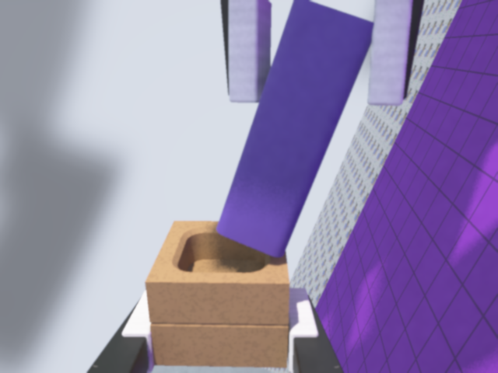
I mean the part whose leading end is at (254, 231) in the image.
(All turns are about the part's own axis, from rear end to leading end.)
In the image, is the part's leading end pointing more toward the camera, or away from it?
Away
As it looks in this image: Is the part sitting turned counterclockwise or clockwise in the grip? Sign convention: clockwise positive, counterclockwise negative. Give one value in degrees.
-7
